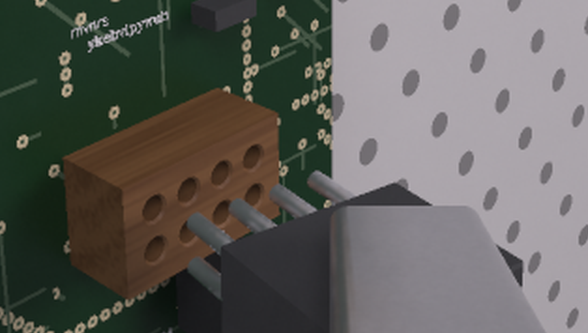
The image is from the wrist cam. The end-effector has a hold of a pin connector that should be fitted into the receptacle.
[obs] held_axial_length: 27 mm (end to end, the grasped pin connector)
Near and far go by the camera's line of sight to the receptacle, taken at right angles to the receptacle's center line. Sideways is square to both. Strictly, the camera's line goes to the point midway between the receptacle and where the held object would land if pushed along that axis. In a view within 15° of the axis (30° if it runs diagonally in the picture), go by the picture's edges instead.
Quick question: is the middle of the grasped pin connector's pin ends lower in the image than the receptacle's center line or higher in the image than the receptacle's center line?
higher

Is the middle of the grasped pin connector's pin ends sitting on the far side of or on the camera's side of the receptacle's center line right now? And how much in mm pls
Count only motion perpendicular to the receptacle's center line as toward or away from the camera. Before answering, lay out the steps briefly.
Tip at (256, 221), receptacle at (206, 203)
Gap along the axis ≈ 10.0 mm
Pushed straight in, it lands at (191, 188)
Its miss has a component of 19.5 px towards the camera
Scale that way ≈ 5.76 px/mm
Offset = 19.5 / 5.76 = 3.4 mm
So: 3.4 mm to the camera's side

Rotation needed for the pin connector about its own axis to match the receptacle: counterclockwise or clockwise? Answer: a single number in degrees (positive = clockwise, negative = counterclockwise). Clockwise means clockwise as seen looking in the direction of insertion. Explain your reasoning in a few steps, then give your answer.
Across its tip, its midline runs from (189, 246) to (320, 198)
Matched to the receptacle, that would run from (189, 247) to (320, 197)
So it's rolled about 1° clockwise
So: -1

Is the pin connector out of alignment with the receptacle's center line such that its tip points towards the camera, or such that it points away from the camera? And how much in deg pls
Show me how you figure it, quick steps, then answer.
If it were straight, the pin connector would be seen about 53° from end-on
It's seen about 45° from end-on
Its back end leans 53 - 45 = 8° towards the camera, so its tip points away from the camera
So: 8° away

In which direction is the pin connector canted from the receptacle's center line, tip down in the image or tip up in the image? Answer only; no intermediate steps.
up

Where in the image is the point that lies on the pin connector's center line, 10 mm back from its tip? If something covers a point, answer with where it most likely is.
(315, 265)

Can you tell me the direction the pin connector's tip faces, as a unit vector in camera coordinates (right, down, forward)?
[-0.55, -0.25, 0.80]

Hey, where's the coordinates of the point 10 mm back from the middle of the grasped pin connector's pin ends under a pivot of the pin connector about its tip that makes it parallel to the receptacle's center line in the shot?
(329, 258)

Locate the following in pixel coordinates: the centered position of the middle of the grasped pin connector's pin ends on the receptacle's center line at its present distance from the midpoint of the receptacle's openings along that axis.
(270, 236)

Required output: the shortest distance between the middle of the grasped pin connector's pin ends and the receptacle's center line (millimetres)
3.5
